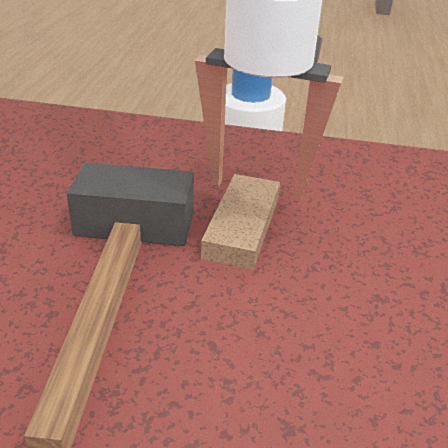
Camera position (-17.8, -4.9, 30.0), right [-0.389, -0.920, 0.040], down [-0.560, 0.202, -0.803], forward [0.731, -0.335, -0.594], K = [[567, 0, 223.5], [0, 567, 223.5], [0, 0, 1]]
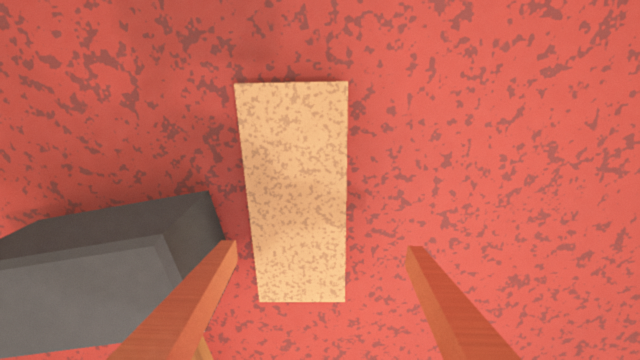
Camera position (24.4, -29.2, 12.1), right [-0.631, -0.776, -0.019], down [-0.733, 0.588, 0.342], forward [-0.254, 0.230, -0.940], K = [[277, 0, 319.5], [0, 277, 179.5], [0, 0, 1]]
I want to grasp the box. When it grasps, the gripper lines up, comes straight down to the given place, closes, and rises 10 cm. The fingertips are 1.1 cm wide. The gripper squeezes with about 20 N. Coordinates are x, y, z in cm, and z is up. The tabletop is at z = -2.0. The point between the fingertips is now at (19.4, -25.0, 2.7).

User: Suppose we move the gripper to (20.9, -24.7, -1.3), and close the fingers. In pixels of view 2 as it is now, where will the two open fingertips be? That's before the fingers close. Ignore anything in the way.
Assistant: (235, 191) and (365, 194)

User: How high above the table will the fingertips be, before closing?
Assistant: 0.7 cm

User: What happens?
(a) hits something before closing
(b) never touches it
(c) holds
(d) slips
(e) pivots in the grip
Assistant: c

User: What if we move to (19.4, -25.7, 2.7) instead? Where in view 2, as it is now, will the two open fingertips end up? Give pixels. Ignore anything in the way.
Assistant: (249, 240) and (421, 245)

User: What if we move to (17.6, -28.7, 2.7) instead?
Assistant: (338, 229) and (514, 233)

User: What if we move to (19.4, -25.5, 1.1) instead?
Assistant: (256, 223) and (406, 227)

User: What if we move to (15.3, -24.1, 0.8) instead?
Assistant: (292, 292) and (426, 296)

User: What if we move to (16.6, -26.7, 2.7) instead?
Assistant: (314, 272) and (479, 277)

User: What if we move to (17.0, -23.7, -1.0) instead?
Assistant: (271, 253) and (393, 256)
